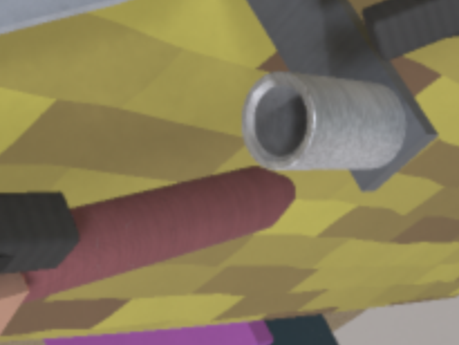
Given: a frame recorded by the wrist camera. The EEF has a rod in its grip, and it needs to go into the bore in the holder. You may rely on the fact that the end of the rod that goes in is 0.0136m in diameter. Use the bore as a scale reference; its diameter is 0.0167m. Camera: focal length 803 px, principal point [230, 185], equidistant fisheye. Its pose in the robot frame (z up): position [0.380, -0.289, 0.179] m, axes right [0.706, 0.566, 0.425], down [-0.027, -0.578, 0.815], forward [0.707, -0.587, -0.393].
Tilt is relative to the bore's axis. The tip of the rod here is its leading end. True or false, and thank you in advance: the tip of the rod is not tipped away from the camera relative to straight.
True
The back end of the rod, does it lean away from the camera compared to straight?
Yes
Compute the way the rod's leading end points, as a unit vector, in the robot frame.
[0.99, 0.12, -0.10]
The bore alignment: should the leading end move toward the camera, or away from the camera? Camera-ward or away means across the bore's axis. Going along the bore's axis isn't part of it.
away
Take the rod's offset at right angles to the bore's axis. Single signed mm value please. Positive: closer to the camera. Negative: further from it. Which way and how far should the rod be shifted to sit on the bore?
-10
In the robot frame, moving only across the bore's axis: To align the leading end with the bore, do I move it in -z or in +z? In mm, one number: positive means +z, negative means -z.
-18
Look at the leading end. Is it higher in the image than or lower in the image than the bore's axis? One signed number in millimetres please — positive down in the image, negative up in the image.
16
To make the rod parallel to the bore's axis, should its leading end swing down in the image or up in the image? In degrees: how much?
9 deg down
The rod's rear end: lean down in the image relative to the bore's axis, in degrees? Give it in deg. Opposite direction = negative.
9
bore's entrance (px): [275, 120]
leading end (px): [284, 190]
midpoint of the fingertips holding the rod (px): [23, 273]
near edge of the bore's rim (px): [303, 119]
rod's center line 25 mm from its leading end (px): [198, 213]
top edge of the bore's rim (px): [275, 84]
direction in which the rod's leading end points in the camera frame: [0.72, -0.18, 0.67]
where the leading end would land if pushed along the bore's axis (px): [307, 189]
